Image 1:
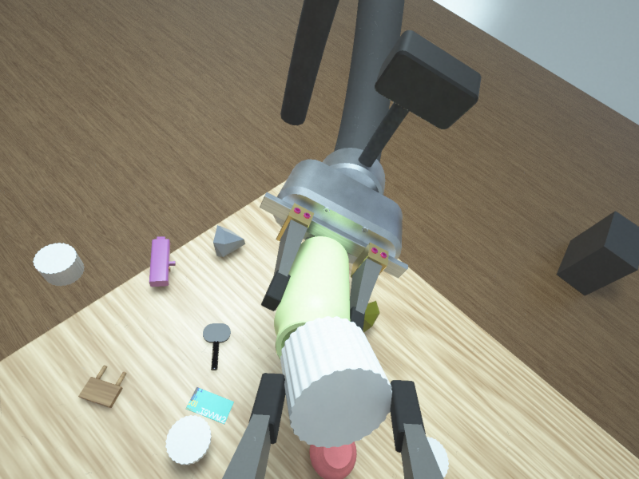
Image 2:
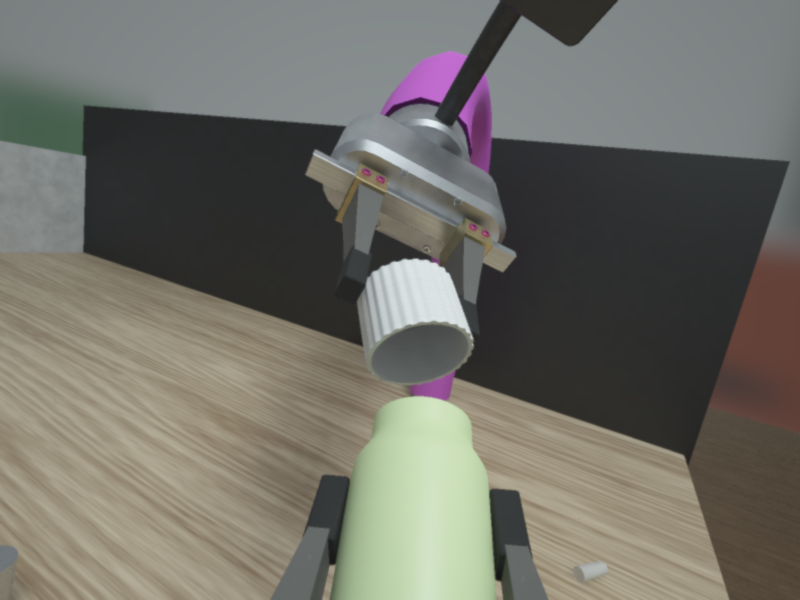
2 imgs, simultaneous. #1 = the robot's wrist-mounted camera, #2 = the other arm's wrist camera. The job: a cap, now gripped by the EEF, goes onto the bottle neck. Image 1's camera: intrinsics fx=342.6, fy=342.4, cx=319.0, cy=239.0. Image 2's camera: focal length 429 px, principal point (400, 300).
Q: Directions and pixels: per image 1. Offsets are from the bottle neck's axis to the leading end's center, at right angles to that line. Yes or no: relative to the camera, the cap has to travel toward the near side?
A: No

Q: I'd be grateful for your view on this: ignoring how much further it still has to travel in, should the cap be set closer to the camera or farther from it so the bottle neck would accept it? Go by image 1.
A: farther

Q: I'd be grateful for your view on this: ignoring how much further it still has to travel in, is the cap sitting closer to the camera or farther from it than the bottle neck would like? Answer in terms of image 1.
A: closer

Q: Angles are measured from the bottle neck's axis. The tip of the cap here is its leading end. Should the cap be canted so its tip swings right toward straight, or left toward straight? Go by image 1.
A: Right

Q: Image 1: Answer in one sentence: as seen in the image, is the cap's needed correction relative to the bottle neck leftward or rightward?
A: Its needed correction is leftward.

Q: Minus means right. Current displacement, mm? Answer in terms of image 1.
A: -8.3 mm
